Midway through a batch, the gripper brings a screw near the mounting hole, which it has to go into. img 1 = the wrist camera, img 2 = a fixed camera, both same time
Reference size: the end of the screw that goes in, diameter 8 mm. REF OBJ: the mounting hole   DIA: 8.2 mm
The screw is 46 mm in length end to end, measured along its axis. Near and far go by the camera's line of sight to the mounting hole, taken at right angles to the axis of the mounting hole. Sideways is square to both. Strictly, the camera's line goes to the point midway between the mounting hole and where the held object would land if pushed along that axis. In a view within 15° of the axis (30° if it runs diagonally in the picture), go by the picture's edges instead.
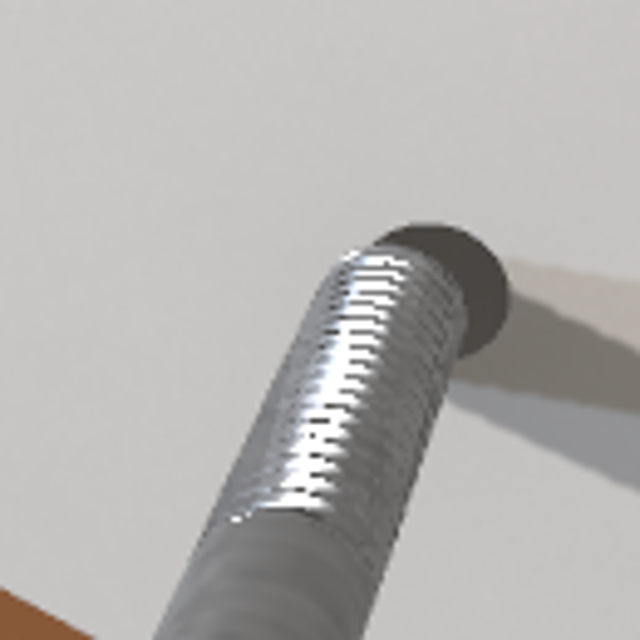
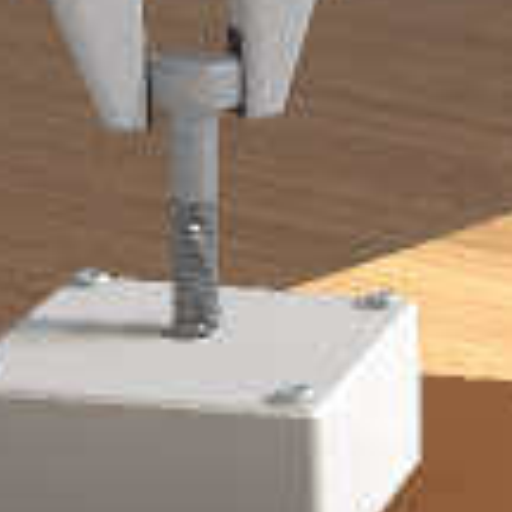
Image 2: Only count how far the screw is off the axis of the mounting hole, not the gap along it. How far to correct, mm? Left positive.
1.7 mm

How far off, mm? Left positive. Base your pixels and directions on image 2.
-1.7 mm

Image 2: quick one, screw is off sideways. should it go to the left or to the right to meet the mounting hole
to the left

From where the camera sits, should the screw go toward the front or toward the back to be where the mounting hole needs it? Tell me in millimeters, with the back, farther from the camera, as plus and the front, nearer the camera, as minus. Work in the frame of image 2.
-1.3 mm

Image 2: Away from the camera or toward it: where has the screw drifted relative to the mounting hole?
Away from it

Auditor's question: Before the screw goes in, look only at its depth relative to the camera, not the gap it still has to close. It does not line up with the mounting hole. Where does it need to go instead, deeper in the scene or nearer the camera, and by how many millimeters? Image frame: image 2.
Nearer the camera, 1.3 mm
